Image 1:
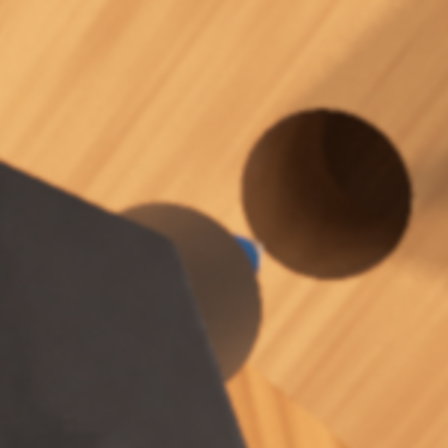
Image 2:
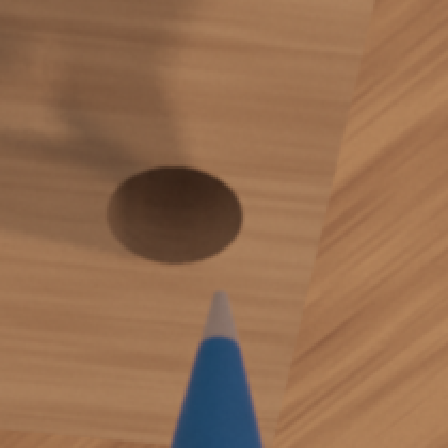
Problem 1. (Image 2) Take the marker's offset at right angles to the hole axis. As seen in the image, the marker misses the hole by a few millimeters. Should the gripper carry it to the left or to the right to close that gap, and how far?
To the left, 4.4 mm

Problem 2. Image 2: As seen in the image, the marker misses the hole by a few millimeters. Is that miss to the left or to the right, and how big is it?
To the right, 4.4 mm

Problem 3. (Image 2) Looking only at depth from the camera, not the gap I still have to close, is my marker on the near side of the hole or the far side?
It's on the far side.

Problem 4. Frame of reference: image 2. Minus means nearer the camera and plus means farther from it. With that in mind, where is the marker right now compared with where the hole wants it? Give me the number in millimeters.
+1.5 mm
